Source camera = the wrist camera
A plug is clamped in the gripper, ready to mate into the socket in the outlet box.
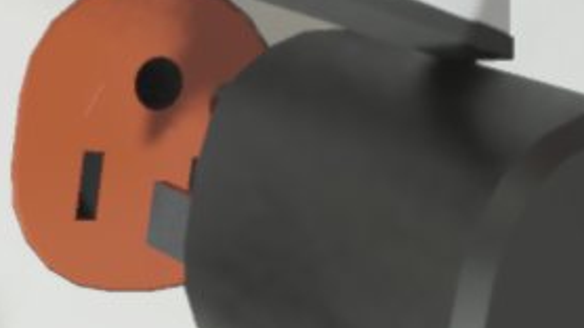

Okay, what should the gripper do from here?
It's lined up and straight, so slide it straight in.
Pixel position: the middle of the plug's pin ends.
[218, 162]
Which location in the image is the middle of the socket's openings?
[151, 139]
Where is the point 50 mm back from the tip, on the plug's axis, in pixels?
[562, 309]
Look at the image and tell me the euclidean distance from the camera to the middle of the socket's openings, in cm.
17.8 cm
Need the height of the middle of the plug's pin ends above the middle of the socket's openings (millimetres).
12.8 mm
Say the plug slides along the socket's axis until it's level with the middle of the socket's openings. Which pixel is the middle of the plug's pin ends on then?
[152, 137]
